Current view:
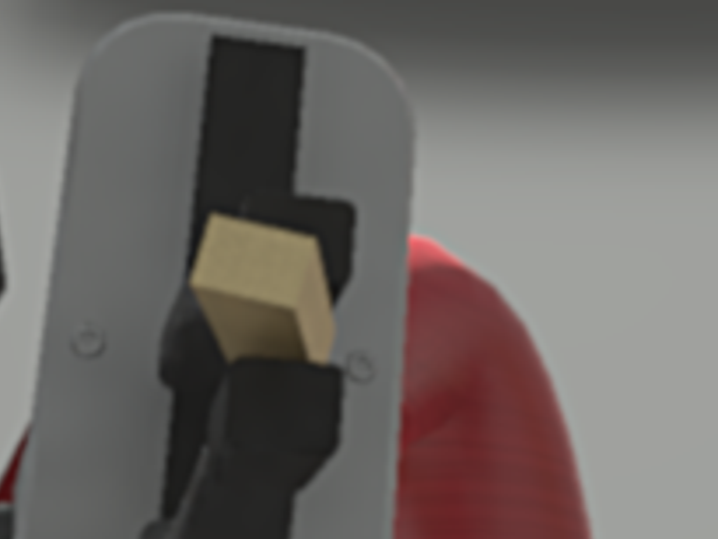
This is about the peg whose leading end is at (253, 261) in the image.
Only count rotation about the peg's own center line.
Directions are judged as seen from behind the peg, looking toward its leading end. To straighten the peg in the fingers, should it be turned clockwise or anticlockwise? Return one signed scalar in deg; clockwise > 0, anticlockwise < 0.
11
